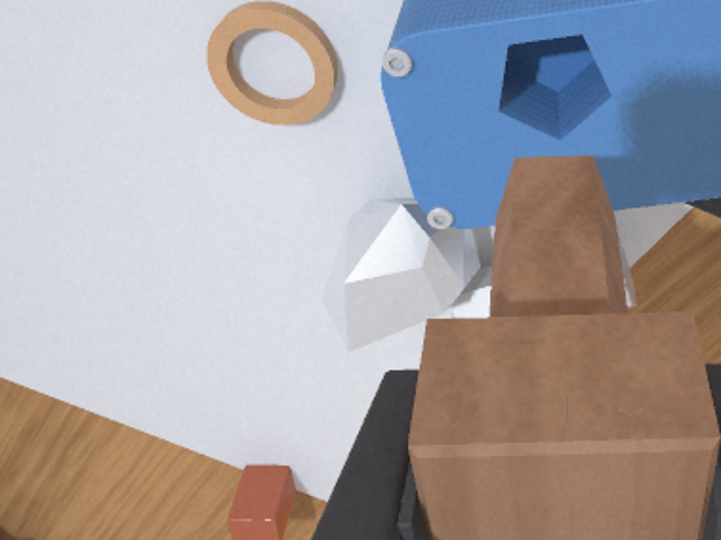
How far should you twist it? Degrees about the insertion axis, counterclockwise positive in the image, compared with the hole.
+6.8
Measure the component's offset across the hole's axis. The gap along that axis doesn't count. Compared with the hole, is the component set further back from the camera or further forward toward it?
Further back
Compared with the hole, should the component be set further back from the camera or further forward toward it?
Further forward
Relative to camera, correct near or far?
Near
